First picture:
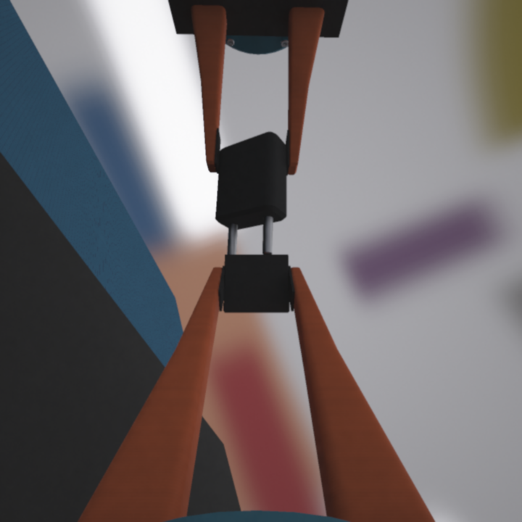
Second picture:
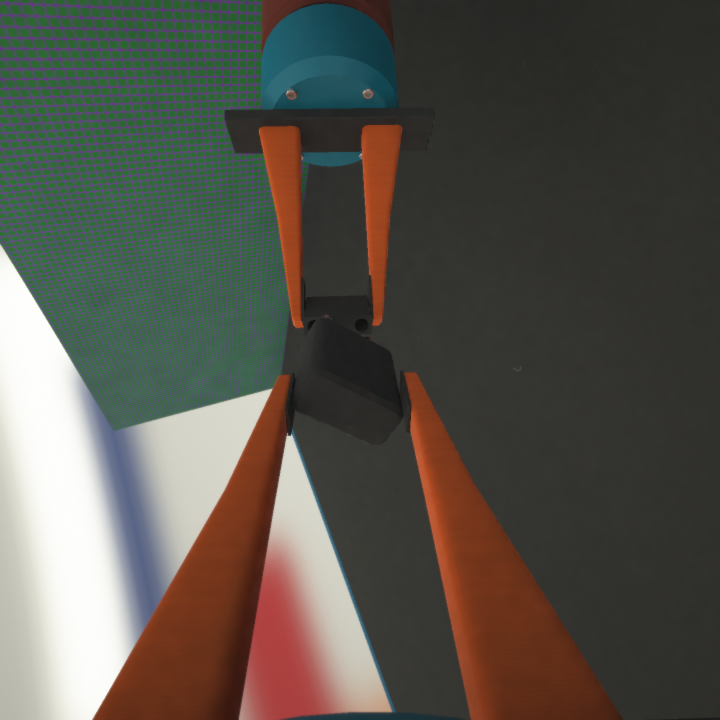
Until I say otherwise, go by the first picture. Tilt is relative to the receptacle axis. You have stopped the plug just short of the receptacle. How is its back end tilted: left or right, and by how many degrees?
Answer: Right, 2°
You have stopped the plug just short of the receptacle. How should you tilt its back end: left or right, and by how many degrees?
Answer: Left, 2°
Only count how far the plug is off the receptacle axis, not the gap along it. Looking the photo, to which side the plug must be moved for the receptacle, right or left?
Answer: Right
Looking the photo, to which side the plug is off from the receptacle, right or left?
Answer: Left
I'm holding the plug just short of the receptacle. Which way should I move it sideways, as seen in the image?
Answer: Right.
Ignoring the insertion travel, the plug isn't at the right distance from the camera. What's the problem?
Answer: It's too far from the camera.
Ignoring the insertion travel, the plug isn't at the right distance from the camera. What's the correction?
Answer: Bring it closer to the camera.
